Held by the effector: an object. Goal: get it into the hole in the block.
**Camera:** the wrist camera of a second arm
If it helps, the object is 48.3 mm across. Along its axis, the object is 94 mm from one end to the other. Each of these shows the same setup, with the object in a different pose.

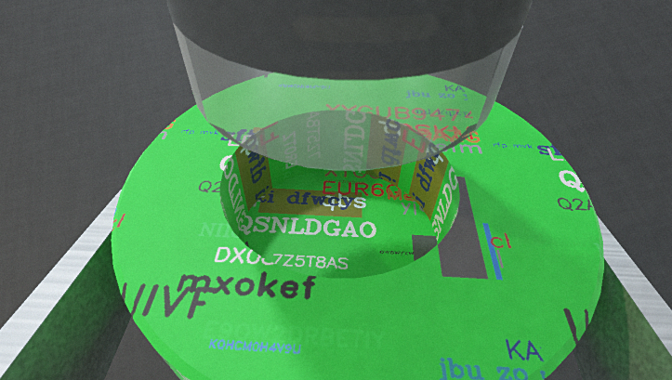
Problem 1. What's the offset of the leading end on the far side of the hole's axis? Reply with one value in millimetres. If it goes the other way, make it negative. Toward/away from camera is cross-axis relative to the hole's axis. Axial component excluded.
0
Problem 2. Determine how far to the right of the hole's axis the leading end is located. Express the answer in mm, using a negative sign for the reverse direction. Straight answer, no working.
0
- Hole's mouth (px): (339, 177)
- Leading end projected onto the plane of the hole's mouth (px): (339, 177)
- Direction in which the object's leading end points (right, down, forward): [-0.01, 0.65, 0.76]

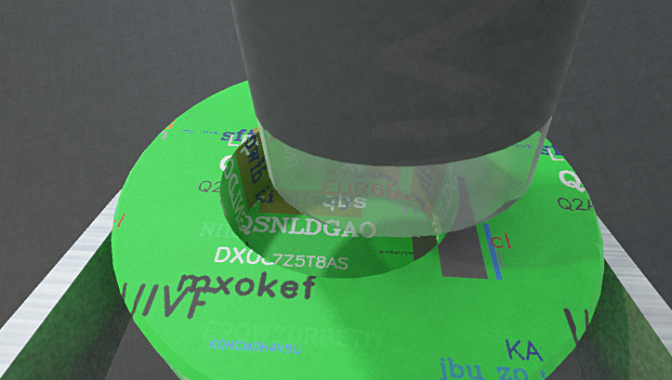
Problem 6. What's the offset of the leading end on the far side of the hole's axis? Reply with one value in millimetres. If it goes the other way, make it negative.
-1
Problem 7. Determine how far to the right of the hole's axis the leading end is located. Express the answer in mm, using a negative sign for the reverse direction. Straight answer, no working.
11
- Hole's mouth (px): (339, 177)
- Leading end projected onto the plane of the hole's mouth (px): (389, 186)
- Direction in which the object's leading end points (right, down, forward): [0.08, 0.74, 0.66]

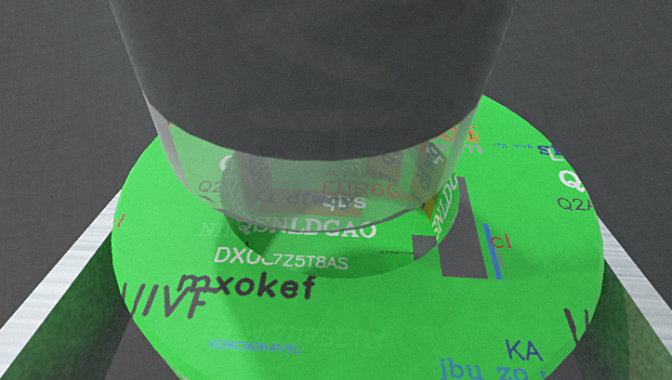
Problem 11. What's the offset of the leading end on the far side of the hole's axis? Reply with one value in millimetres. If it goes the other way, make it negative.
-5
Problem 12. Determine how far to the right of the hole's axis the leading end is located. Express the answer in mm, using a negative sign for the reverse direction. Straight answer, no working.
-5
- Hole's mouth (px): (339, 177)
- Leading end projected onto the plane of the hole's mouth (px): (316, 195)
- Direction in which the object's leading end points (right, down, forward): [-0.03, 0.65, 0.76]

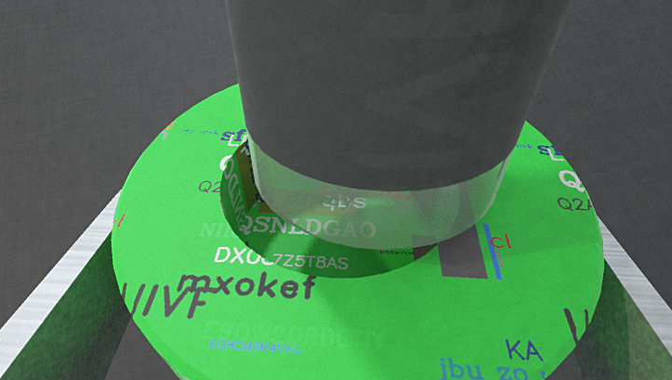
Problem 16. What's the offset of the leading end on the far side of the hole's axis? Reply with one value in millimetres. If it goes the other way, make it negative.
1
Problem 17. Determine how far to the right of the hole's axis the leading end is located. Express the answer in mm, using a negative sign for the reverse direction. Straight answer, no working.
7
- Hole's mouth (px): (339, 177)
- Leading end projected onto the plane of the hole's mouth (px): (371, 177)
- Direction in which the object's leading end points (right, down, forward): [0.00, 0.71, 0.70]

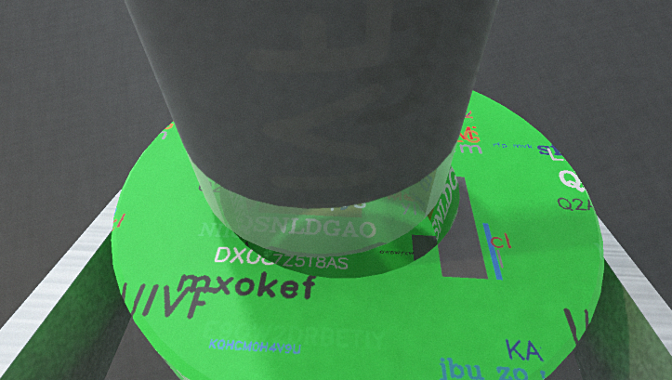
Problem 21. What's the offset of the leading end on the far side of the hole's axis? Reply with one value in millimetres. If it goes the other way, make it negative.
0
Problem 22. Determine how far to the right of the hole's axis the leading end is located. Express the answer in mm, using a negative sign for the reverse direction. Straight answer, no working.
-3
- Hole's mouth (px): (339, 177)
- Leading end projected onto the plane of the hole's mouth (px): (323, 177)
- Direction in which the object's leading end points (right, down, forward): [0.03, 0.62, 0.78]

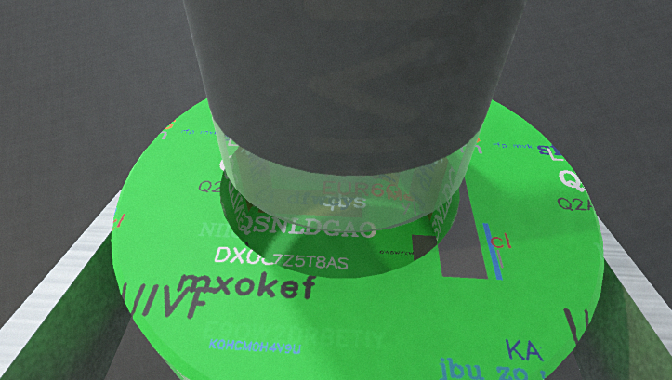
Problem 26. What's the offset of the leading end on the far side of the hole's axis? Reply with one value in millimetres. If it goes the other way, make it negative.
3
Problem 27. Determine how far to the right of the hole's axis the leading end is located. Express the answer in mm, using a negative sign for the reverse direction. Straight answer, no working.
1
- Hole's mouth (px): (339, 177)
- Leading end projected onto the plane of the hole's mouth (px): (343, 169)
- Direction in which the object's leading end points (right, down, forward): [-0.01, 0.66, 0.75]

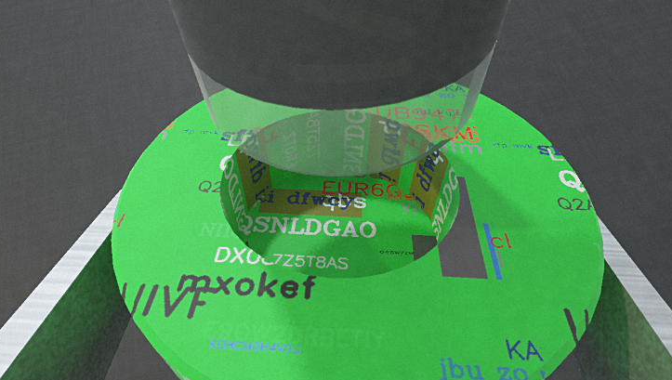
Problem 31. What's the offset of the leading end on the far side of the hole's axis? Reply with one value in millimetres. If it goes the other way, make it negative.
6
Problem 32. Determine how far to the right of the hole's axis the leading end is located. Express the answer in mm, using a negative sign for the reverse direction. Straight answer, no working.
0
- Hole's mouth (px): (339, 177)
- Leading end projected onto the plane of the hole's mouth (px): (337, 160)
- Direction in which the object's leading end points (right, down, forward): [0.04, 0.57, 0.82]

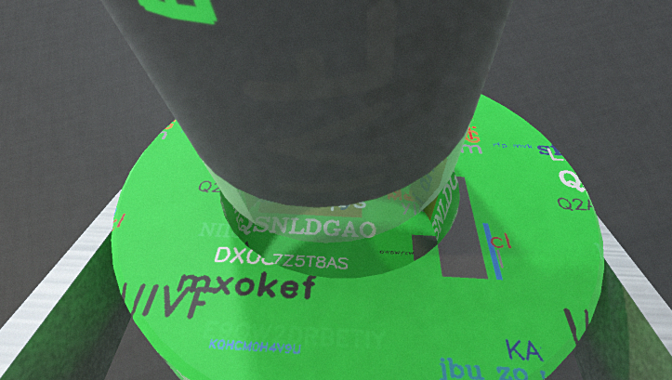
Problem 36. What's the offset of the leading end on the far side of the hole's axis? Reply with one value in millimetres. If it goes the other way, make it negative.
2
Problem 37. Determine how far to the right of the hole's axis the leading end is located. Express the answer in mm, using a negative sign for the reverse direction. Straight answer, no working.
-2
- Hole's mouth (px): (339, 177)
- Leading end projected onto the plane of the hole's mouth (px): (332, 169)
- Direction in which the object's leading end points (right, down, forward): [0.09, 0.45, 0.89]
